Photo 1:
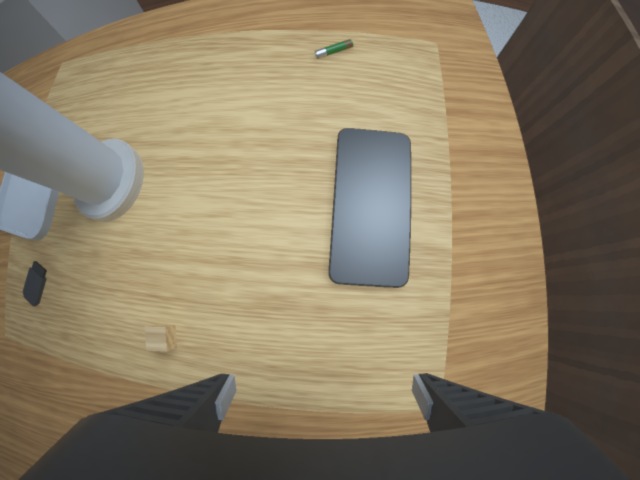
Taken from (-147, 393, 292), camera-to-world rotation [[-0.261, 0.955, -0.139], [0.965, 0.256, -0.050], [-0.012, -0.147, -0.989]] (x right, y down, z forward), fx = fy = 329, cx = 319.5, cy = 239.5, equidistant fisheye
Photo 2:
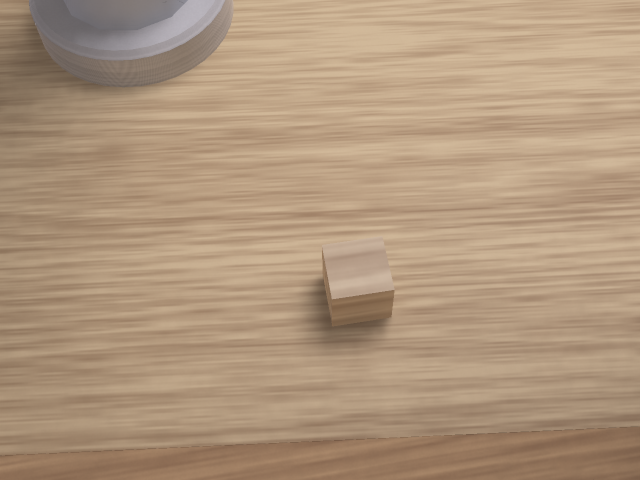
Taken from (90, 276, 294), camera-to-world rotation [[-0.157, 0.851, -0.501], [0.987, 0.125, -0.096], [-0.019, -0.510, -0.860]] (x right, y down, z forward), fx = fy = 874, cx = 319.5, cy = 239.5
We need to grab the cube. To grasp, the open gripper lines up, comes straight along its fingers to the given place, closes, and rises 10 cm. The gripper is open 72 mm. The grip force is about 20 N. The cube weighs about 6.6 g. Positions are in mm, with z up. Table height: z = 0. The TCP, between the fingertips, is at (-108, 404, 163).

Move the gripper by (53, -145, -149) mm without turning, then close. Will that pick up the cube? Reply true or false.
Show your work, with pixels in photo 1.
Open fingertips: (126, 336) and (192, 343)
Their height above the table: 14 mm
Way in: clear.
The fingers overlap it by 10 mm from their tips.
Width at the pads: 22 mm
Once gripped, the pads press on it head-on.
Weight: about 6.6 g
Center of mass: (161, 337)
The pads can hold that.
Answer: true

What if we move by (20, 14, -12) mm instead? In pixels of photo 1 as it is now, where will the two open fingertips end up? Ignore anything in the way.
(262, 423) and (420, 420)

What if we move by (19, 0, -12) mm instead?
(233, 412) and (392, 414)

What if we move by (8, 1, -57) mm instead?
(259, 369) and (384, 369)

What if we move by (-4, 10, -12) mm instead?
(267, 374) and (429, 370)

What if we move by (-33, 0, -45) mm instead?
(272, 302) and (406, 300)

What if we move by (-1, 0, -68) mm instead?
(264, 351) and (383, 350)

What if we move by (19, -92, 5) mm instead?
(58, 346) and (180, 368)

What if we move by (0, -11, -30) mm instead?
(230, 359) and (375, 361)
